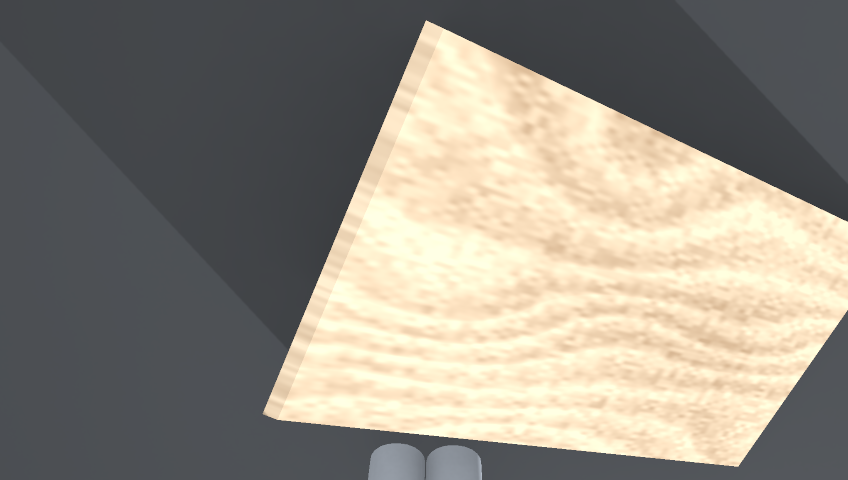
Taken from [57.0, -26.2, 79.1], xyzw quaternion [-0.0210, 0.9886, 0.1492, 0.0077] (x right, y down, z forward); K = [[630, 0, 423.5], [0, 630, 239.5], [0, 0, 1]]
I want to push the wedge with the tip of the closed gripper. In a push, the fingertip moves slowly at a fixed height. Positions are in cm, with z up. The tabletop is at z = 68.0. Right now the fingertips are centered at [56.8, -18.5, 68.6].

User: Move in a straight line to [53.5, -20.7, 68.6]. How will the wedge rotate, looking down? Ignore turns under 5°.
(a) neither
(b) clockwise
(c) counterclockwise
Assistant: c
